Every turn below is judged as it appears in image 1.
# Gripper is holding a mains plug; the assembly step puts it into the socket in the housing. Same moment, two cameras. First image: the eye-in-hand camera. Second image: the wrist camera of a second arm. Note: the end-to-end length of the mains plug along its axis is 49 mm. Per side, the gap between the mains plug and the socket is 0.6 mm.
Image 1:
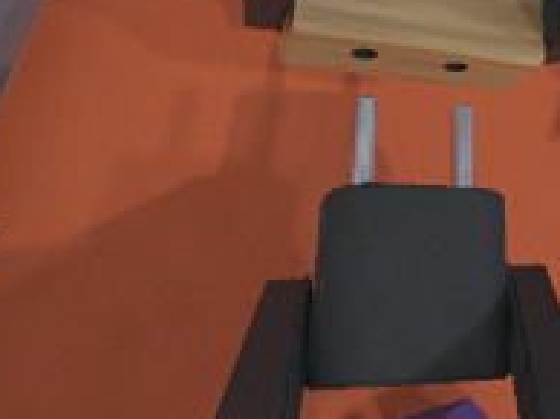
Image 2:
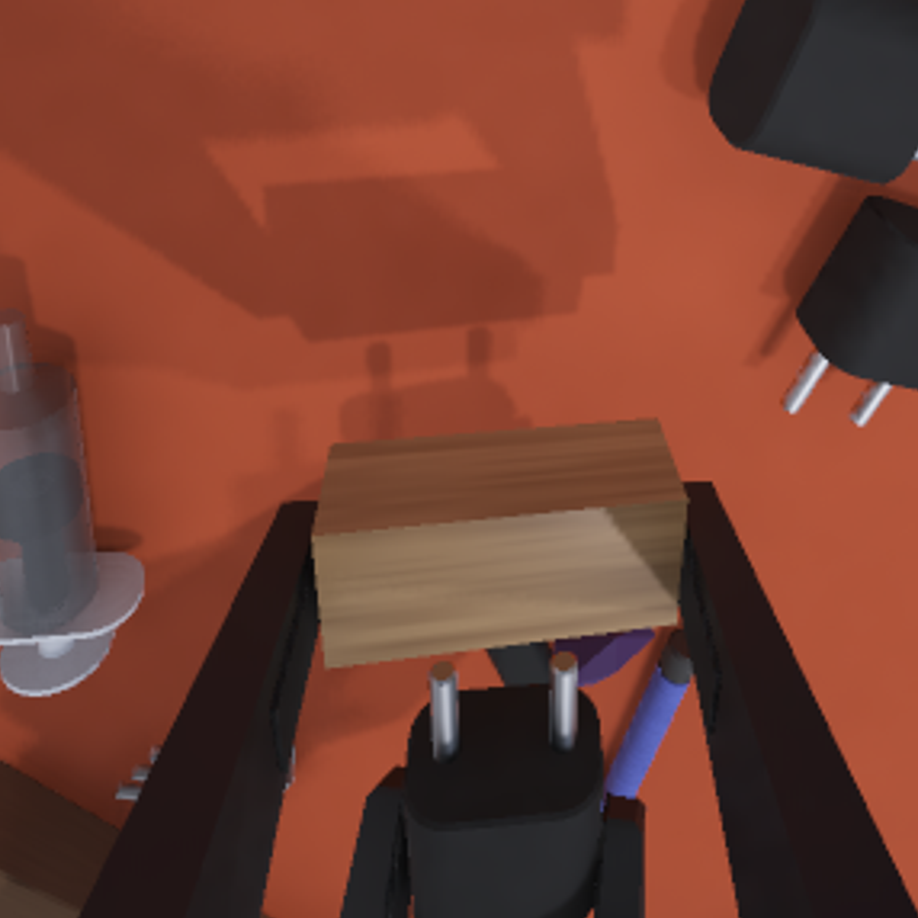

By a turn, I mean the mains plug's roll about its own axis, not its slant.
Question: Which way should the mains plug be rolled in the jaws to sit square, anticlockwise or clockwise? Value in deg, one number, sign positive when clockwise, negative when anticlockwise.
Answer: -14

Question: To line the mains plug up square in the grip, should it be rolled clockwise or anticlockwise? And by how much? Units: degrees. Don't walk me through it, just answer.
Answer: Anticlockwise, 14°

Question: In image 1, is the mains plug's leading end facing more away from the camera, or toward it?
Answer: Away
